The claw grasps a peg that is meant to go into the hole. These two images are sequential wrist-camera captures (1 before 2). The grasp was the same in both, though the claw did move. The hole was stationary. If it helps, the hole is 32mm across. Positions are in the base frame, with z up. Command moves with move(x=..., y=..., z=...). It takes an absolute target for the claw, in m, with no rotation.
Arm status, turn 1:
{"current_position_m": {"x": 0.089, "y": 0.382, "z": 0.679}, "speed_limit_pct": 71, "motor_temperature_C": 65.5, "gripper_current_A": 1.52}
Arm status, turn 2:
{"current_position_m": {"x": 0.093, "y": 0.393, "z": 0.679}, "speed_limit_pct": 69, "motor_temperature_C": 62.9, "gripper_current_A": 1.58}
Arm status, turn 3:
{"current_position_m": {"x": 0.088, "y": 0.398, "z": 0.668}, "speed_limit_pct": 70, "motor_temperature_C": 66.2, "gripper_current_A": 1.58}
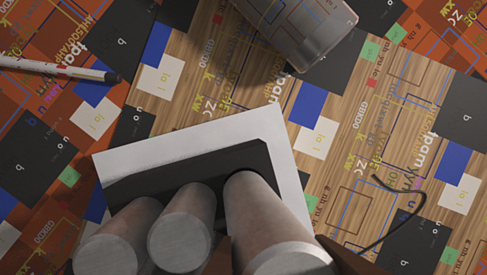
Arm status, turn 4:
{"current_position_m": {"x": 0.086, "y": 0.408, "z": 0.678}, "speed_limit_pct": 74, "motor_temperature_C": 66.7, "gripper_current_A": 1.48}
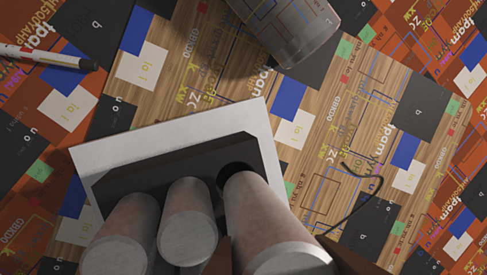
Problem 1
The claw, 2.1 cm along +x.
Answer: move(x=0.107, y=0.408, z=0.678)
